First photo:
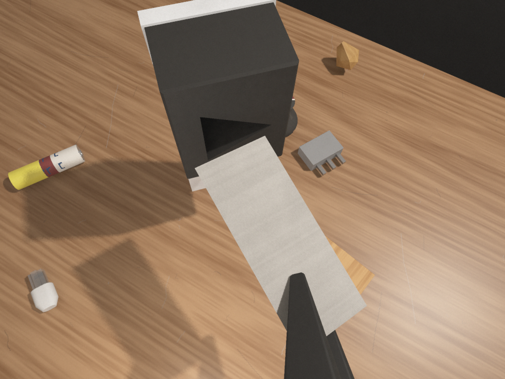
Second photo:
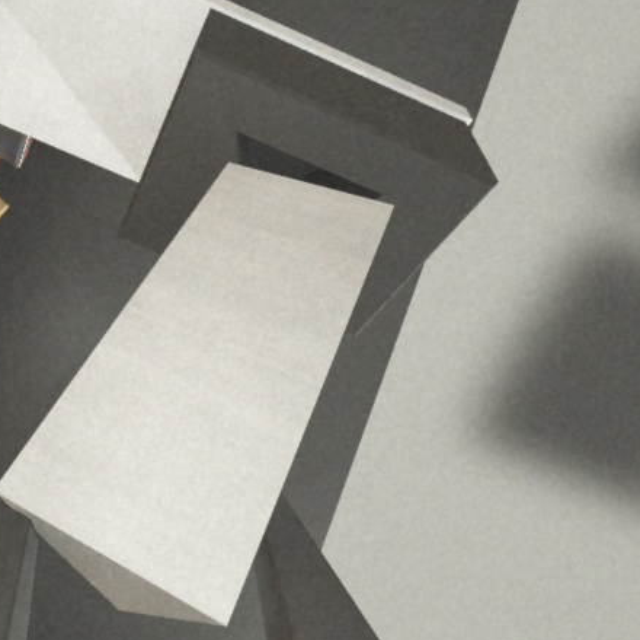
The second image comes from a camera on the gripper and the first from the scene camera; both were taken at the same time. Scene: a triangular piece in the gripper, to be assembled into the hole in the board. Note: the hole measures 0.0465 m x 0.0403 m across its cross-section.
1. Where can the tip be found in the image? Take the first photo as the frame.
(226, 159)

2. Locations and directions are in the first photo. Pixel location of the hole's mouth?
(227, 135)

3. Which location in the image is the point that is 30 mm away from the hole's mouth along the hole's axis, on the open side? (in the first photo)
(241, 180)

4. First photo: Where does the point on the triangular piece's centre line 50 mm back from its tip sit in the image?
(272, 239)

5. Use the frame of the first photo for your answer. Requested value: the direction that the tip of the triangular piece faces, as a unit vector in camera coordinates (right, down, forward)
[-0.50, -0.86, 0.13]

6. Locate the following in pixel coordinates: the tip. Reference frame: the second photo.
(299, 219)

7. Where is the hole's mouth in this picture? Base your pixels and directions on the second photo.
(286, 200)

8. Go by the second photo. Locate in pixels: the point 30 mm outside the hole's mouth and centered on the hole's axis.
(285, 258)

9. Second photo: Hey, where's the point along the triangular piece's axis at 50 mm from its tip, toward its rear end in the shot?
(227, 353)

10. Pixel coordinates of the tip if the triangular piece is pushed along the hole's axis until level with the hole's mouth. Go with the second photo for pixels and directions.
(299, 190)

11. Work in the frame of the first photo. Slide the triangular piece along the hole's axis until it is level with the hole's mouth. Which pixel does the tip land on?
(219, 135)

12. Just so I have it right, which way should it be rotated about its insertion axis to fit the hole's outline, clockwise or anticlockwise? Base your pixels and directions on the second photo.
Clockwise

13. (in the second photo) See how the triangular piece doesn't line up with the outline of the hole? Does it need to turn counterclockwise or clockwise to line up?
clockwise

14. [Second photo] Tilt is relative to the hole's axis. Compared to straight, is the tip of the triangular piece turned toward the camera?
Yes

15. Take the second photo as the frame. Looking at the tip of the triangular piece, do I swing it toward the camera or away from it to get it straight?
Away

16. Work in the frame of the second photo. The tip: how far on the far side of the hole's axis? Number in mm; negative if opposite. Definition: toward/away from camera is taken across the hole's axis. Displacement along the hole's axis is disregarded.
-3.2

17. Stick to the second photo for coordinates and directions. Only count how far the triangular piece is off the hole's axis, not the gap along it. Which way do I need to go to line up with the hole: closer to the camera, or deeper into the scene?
Deeper into the scene.

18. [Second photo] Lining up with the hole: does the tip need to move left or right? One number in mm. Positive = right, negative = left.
-3.7

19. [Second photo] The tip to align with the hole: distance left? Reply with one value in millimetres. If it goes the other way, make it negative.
3.7

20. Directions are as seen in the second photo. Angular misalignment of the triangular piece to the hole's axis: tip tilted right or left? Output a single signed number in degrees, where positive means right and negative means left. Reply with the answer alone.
19

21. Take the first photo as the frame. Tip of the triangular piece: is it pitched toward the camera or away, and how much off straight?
Toward, 15°
